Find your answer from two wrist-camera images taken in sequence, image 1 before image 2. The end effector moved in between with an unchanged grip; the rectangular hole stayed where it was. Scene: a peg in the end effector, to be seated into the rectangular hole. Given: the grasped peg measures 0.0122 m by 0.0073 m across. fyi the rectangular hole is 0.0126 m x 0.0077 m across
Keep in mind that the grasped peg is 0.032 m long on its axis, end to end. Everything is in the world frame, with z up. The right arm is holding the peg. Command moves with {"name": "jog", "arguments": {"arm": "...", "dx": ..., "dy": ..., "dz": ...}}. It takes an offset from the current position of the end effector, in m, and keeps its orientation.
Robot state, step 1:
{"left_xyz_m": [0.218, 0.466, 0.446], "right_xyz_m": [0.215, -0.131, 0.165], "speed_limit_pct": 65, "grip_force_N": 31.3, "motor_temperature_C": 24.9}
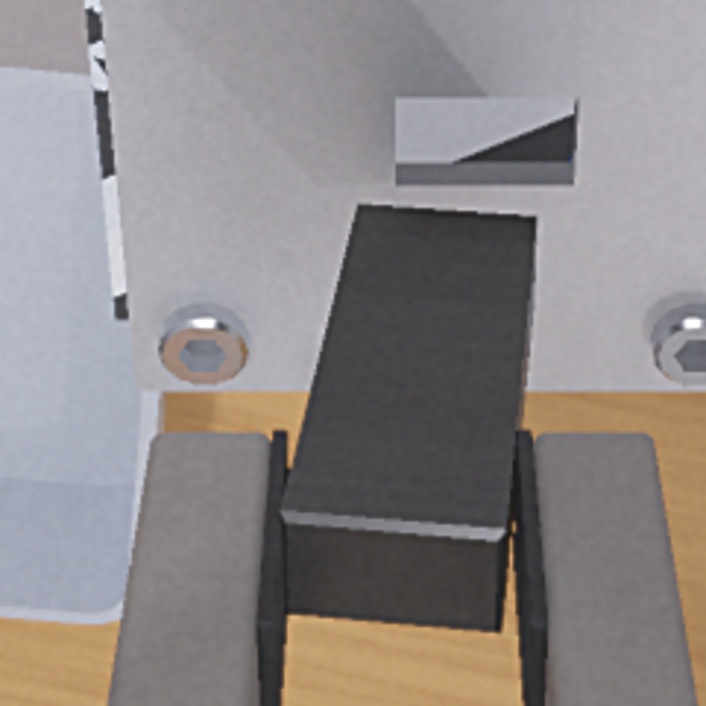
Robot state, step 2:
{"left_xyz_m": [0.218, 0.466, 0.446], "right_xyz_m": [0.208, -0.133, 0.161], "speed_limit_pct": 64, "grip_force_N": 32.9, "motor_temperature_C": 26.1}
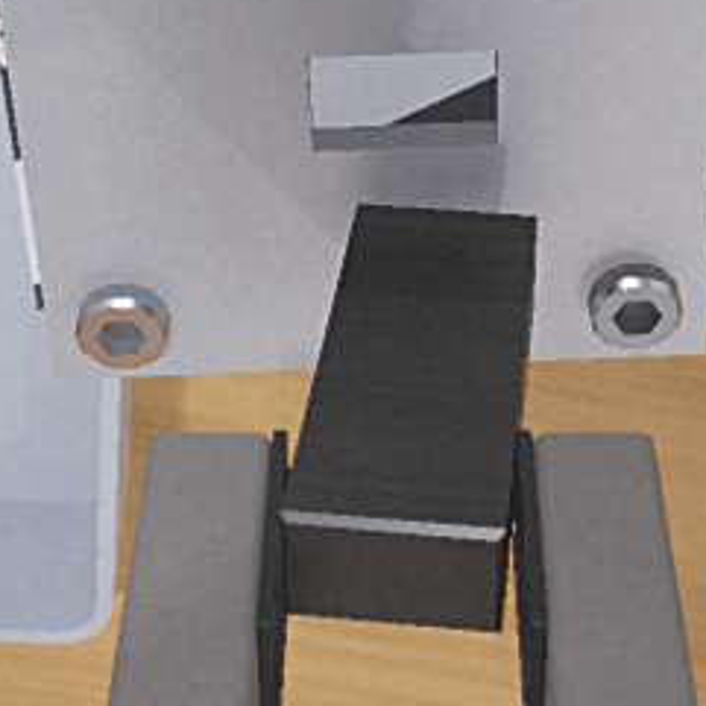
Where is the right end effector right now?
[0.208, -0.133, 0.161]
